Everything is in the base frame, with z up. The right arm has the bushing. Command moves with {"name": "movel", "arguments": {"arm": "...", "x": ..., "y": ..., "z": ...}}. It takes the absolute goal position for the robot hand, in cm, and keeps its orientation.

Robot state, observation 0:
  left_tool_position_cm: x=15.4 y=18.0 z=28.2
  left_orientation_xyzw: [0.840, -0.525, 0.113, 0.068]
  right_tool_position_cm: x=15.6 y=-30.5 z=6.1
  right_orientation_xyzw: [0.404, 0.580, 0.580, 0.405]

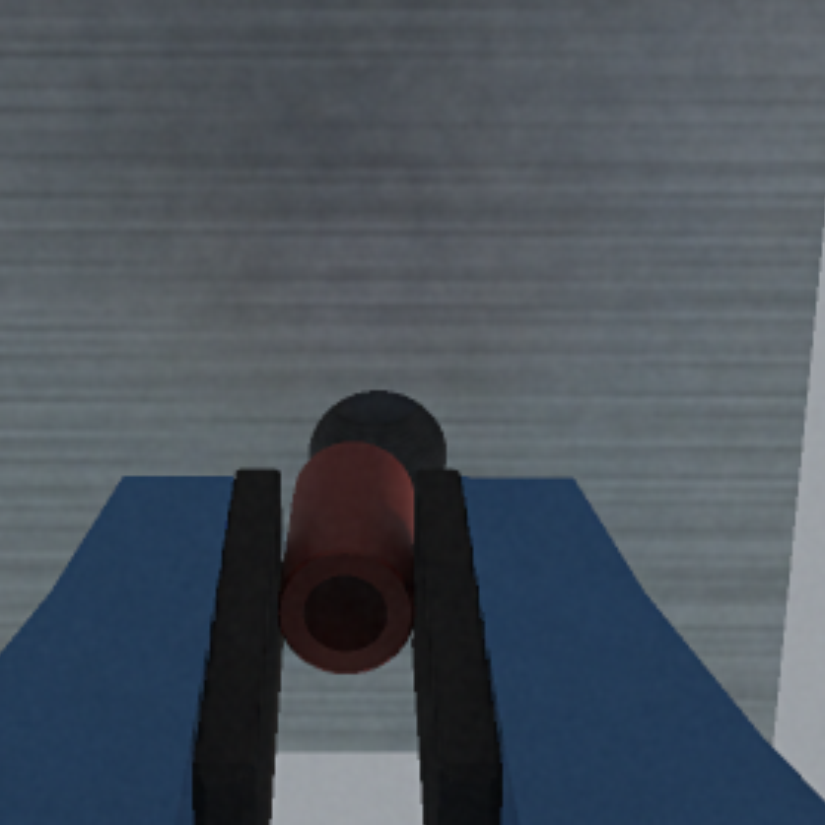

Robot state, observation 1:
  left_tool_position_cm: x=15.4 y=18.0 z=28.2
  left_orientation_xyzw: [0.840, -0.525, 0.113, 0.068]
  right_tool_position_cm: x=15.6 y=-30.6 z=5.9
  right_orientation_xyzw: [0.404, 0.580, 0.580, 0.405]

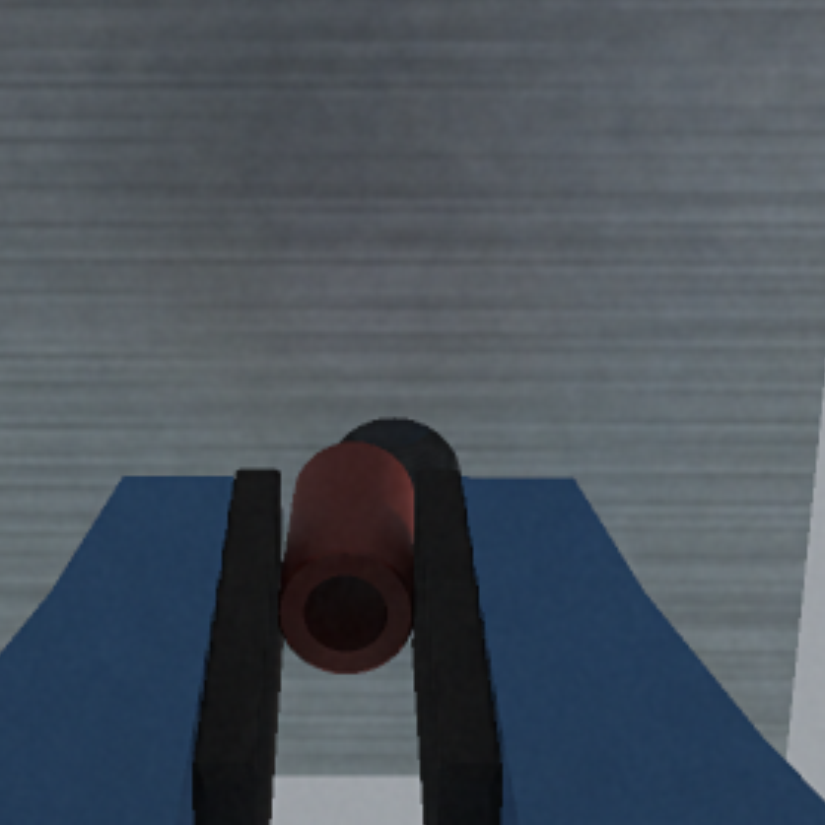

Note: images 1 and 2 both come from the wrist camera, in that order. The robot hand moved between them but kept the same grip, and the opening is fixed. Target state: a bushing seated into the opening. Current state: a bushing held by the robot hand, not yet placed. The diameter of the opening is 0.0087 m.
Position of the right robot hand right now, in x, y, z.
x=15.6 y=-30.6 z=5.9
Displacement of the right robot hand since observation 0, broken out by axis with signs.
x=0.0 y=-0.1 z=-0.2
